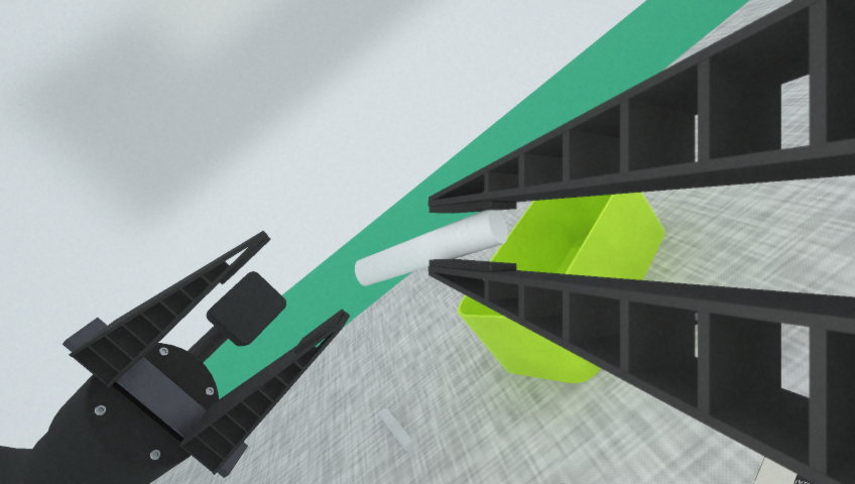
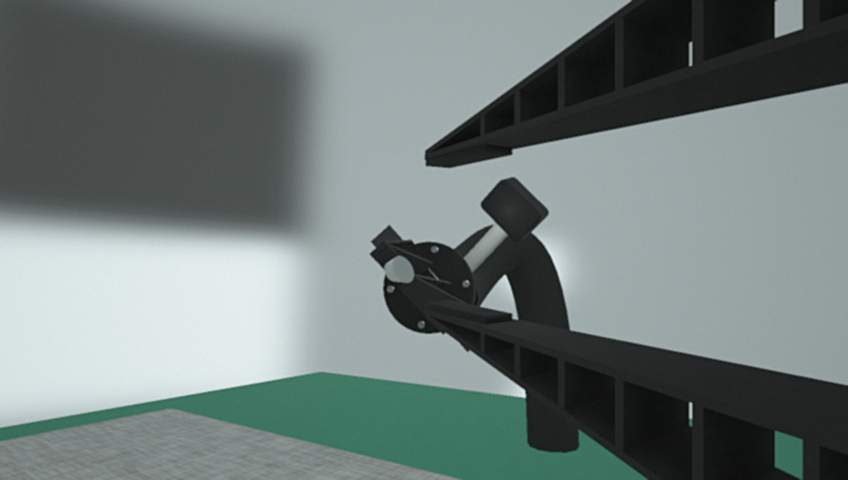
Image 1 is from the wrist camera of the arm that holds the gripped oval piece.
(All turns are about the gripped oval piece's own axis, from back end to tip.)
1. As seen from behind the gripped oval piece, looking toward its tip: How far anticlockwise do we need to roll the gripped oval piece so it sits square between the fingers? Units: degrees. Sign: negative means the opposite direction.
-11
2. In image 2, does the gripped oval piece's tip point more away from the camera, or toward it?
toward
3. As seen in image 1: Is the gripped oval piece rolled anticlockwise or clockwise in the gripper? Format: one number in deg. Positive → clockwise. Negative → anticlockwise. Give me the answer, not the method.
-11
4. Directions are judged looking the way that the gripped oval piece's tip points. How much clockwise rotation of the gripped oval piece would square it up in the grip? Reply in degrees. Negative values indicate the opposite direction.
11
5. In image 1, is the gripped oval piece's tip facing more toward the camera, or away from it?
away
